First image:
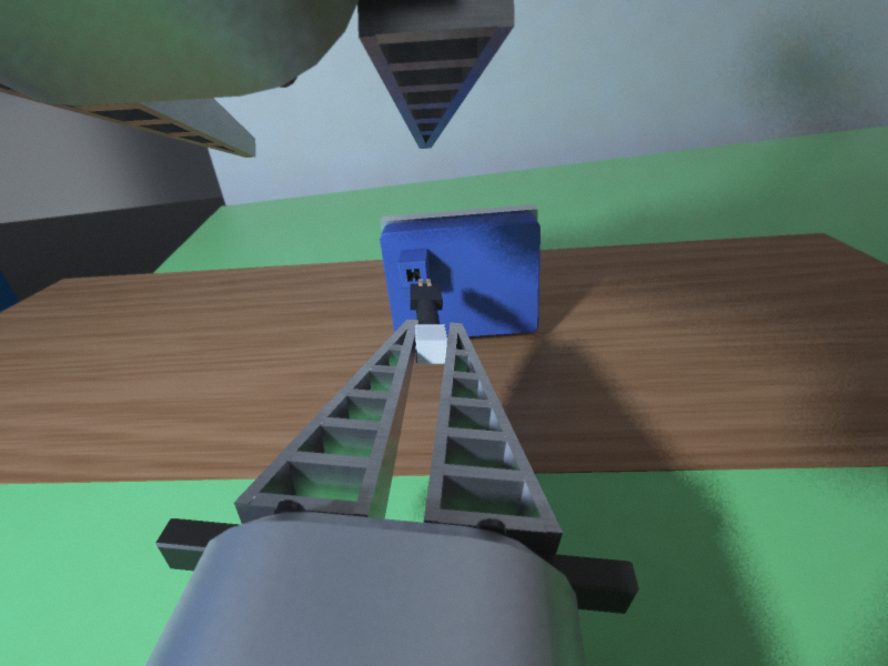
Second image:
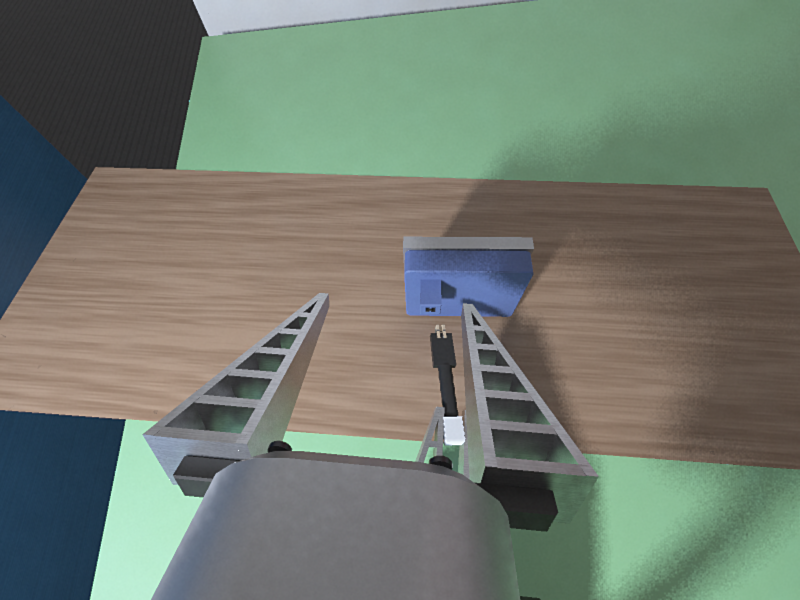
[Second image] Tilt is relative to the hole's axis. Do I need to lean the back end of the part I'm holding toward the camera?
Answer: No.
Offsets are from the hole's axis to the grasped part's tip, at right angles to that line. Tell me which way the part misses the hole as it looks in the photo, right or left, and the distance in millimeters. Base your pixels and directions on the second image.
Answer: Right, 5.3 millimeters
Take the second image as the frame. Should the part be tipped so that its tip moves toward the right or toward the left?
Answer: Its tip should move toward the right.
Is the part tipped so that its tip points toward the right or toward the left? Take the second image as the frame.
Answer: Its tip points toward the left.
